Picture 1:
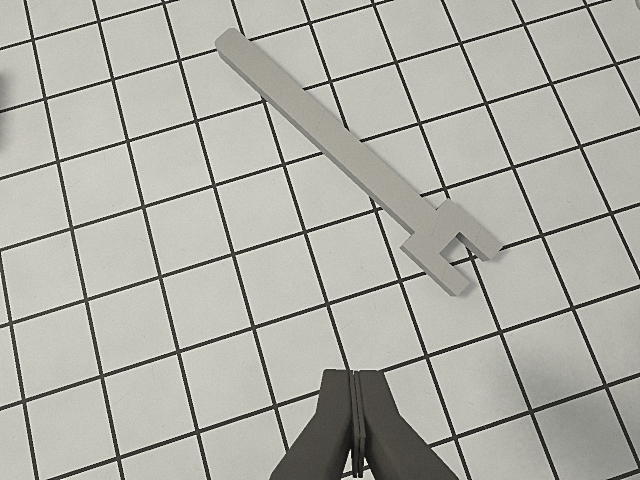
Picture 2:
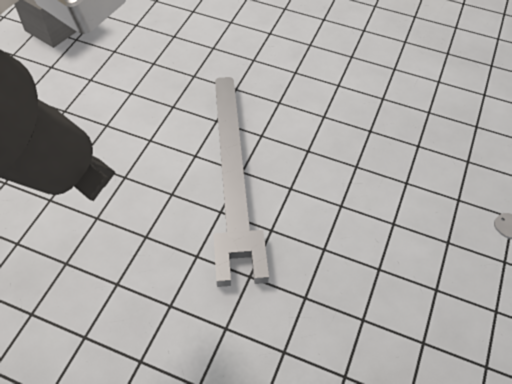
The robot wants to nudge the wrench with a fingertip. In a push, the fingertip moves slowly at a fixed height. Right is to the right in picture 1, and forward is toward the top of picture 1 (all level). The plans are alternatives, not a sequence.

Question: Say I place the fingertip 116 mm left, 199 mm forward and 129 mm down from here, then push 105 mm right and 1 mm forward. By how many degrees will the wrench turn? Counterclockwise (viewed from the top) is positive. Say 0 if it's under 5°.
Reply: -22

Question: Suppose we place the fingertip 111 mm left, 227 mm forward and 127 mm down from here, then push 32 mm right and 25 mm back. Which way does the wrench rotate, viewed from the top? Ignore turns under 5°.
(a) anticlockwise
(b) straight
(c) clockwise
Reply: b
